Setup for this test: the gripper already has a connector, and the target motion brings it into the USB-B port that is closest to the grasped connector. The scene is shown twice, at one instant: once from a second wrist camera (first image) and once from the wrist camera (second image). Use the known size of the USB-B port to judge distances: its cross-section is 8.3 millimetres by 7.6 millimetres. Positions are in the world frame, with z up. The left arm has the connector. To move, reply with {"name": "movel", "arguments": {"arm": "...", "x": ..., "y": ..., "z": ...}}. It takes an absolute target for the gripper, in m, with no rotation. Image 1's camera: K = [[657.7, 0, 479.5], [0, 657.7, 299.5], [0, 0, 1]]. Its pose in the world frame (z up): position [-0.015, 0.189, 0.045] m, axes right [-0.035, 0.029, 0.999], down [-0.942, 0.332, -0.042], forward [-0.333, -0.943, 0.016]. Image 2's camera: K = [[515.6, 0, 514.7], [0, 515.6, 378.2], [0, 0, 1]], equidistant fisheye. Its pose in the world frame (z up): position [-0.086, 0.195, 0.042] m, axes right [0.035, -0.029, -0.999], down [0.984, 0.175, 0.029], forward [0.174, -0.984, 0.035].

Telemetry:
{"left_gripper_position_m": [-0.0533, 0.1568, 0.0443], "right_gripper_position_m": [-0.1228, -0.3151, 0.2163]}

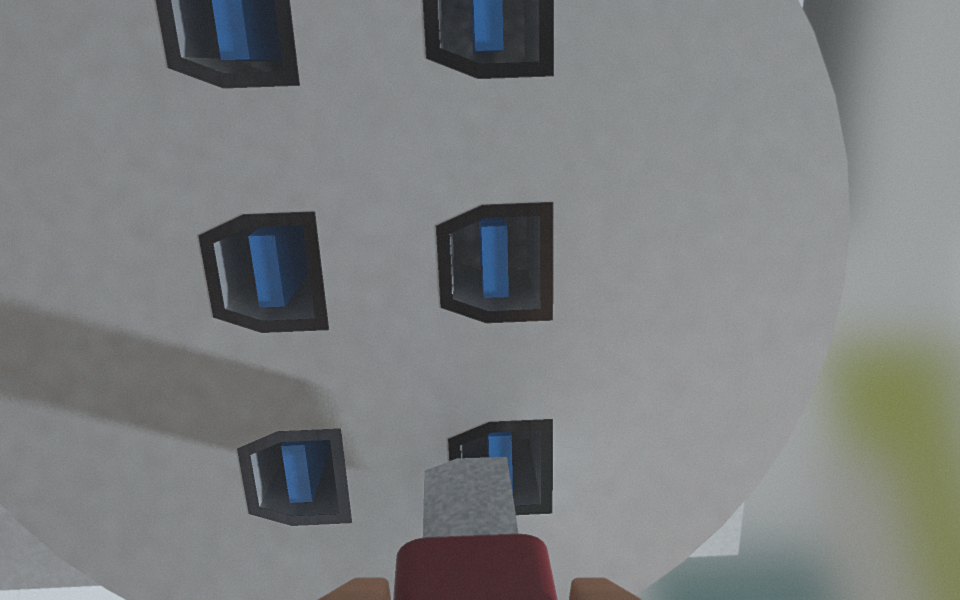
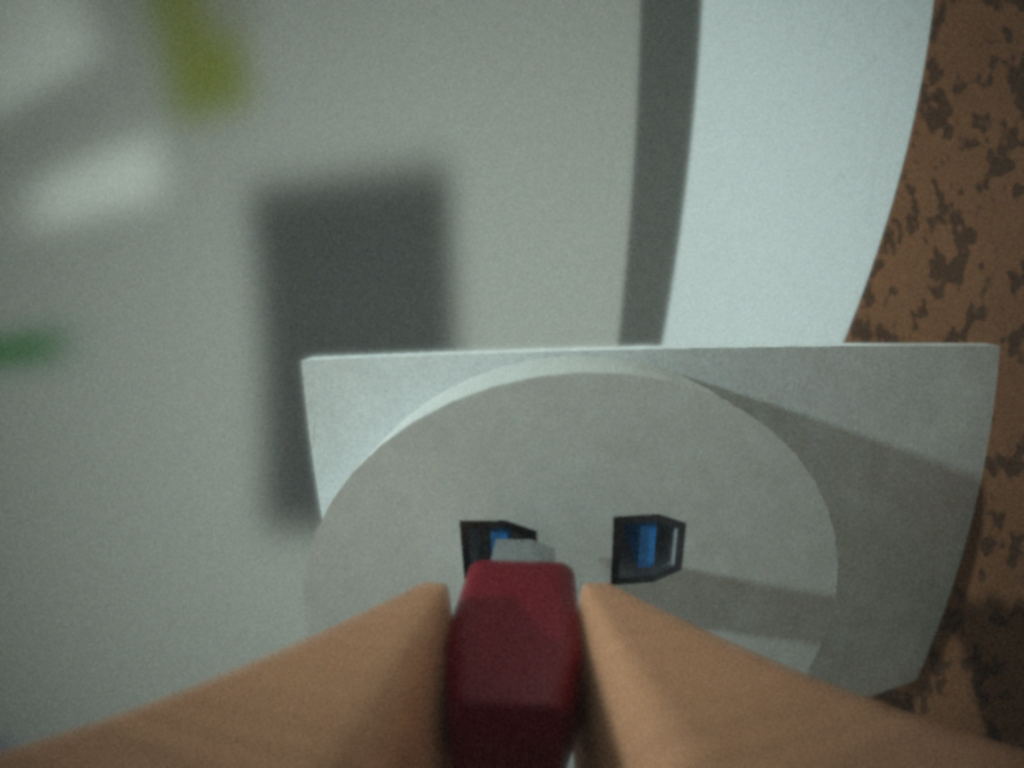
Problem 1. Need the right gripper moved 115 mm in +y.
{"name": "movel", "arguments": {"arm": "right", "x": -0.1228, "y": -0.2001, "z": 0.2163}}
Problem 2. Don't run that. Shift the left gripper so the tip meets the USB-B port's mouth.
{"name": "movel", "arguments": {"arm": "left", "x": -0.0533, "y": 0.1536, "z": 0.0478}}
